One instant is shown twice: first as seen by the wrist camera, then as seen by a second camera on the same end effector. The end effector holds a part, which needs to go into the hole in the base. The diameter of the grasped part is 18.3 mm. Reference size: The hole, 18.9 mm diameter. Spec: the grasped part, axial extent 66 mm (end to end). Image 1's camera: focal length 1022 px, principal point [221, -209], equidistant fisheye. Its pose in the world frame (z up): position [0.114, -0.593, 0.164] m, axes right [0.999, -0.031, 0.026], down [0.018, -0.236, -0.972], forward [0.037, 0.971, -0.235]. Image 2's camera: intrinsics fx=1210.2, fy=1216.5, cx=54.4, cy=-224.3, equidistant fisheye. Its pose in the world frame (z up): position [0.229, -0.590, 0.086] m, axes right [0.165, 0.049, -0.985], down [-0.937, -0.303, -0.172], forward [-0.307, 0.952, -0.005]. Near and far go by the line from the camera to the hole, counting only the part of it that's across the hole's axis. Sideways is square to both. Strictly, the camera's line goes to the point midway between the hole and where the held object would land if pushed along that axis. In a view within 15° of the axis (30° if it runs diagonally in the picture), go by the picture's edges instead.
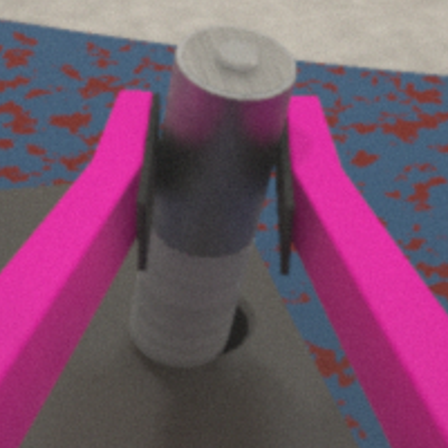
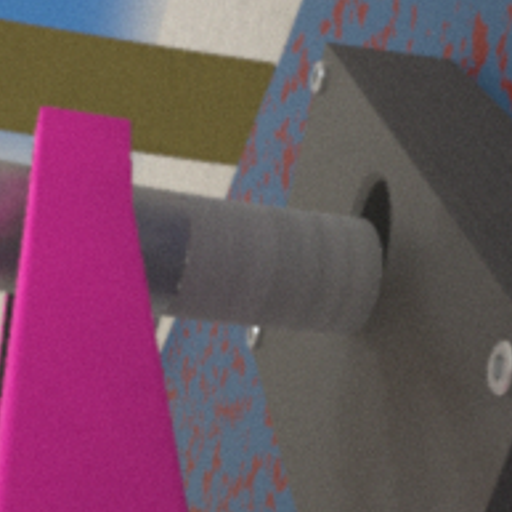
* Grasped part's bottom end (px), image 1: [178, 330]
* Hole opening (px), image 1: [199, 319]
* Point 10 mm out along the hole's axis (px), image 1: [200, 281]
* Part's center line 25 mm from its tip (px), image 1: [197, 242]
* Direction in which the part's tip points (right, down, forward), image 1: [-0.16, 0.92, 0.36]
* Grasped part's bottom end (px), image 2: [353, 277]
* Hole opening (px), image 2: [366, 238]
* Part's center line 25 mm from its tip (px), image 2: [202, 258]
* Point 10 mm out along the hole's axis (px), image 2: [304, 232]
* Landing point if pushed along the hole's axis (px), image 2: [364, 278]
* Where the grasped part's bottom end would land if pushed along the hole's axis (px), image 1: [178, 336]
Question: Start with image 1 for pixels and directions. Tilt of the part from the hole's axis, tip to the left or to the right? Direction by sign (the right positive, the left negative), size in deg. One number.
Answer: -7
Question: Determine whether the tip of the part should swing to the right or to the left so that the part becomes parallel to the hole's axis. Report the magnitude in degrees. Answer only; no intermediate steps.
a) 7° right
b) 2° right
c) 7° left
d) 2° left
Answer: a
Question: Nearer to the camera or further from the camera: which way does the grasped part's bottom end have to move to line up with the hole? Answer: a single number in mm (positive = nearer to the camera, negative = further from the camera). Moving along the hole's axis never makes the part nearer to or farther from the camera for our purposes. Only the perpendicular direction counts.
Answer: -4.9
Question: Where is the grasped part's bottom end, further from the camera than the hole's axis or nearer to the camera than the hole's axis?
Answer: Nearer
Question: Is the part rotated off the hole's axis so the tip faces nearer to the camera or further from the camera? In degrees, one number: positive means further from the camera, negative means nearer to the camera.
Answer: 8
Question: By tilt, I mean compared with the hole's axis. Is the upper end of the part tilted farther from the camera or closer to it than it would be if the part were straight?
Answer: closer
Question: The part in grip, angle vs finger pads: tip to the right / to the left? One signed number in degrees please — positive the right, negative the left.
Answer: -8
